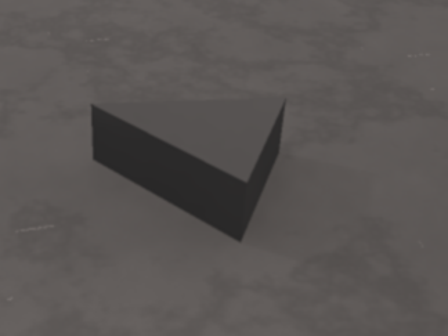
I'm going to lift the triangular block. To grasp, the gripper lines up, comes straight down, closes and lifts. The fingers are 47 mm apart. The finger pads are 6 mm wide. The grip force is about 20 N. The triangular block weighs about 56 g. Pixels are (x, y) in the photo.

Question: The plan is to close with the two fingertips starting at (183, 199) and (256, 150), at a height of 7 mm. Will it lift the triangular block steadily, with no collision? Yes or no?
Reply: No
